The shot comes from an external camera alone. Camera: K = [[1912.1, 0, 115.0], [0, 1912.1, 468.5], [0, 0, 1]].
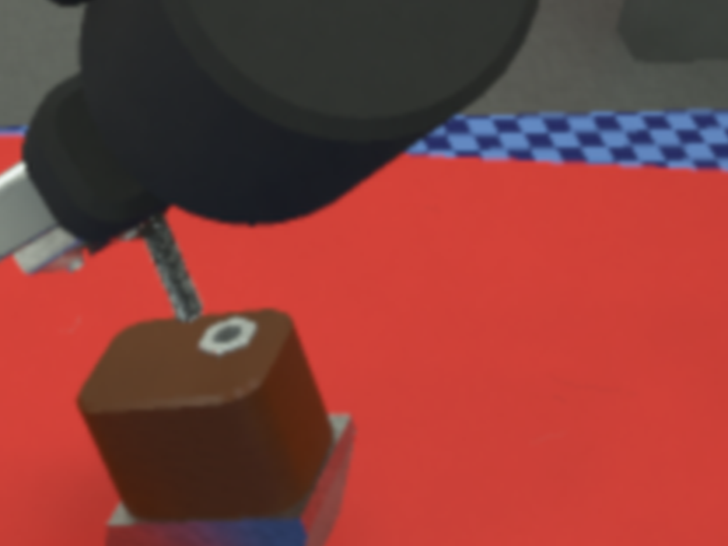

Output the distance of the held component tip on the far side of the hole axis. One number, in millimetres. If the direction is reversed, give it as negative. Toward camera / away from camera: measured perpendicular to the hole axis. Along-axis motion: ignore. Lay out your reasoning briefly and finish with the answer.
Tip at (190, 314), hole at (226, 334)
Gap along the axis ≈ 11.5 mm
Pushed straight in, it lands at (204, 348)
Its miss has a component of 4.6 px toward the camera
Scale that way ≈ 1.79 px/mm
Offset = 4.6 / 1.79 = 2.6 mm
So: -2.6
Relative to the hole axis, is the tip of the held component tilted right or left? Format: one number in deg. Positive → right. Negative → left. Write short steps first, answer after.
Tip at (190, 314)
20 mm back along its center line: (165, 252)
If it were straight, that would be at (165, 252)
The difference has a component of 0.3 px left
At about 3.79 px/mm, that's 0.3 / 3.79 = 0.1 mm
Its tail end leans asin(0.1 / 20) = 0° that way
So: 0
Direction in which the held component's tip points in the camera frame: [0.36, 0.77, 0.53]
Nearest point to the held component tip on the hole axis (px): (213, 300)
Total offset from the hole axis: 7.5 mm
